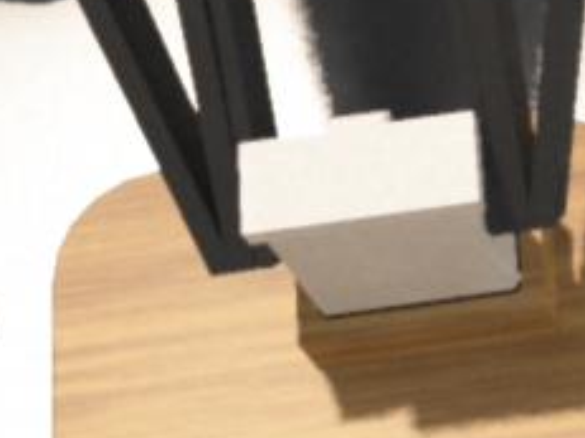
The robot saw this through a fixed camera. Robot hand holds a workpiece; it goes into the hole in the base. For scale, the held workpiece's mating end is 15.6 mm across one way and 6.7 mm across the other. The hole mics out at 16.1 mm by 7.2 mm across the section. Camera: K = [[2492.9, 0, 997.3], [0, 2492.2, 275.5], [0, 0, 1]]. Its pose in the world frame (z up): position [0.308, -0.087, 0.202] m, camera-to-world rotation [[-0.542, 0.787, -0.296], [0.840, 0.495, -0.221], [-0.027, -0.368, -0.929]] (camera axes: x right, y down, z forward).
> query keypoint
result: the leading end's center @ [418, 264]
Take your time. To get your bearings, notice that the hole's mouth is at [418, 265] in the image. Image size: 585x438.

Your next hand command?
It's lined up and straight, so guide it straight in.
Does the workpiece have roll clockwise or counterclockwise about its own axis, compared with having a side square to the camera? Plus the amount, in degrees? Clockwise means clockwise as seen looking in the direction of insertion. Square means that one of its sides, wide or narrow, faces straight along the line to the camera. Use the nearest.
Clockwise, 27°
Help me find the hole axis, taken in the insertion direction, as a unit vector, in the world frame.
[0.00, 0.00, -1.00]
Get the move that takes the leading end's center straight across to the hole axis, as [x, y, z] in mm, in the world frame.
[0.0, 0.0, 0.0]
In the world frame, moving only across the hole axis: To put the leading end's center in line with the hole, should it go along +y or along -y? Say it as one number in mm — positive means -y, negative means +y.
0
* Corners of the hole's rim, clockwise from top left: [315, 237], [516, 209], [523, 292], [319, 321]
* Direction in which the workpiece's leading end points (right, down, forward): [0.03, 0.37, 0.93]
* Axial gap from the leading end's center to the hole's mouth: 0 mm
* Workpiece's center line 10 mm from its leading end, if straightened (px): [386, 215]
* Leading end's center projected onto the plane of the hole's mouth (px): [418, 265]
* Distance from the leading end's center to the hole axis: 0 mm
